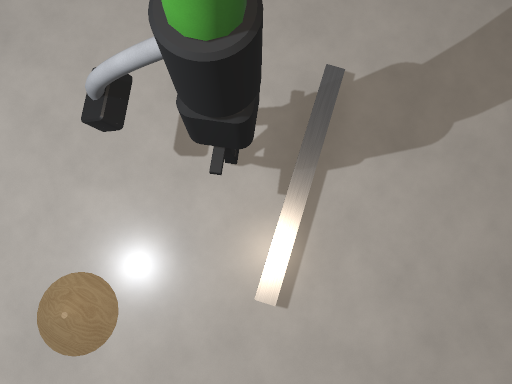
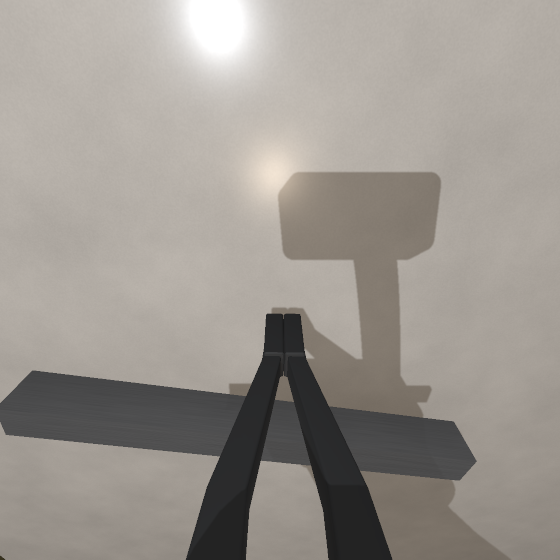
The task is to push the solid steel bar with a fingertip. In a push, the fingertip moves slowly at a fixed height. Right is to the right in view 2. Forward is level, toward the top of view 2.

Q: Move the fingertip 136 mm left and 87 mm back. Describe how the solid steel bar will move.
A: It slides, and turns counterclockwise by about 15° (seen from above).
